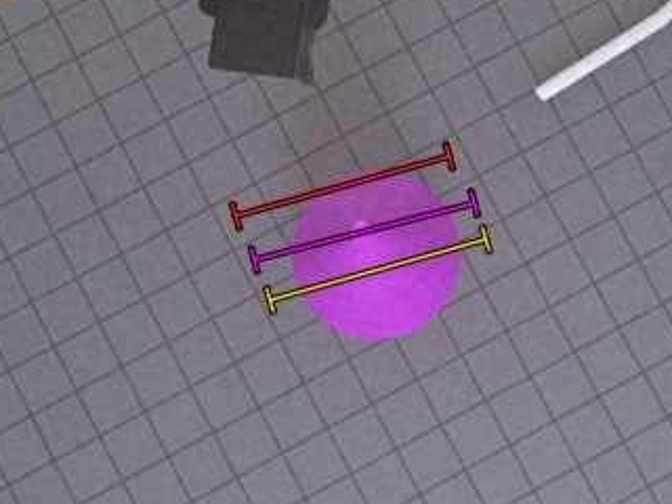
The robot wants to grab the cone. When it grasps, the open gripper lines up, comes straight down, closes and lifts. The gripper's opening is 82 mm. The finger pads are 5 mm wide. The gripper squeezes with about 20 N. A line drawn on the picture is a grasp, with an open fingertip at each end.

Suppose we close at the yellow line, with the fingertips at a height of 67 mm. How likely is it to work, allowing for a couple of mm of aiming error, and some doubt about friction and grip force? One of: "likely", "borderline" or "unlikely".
unlikely
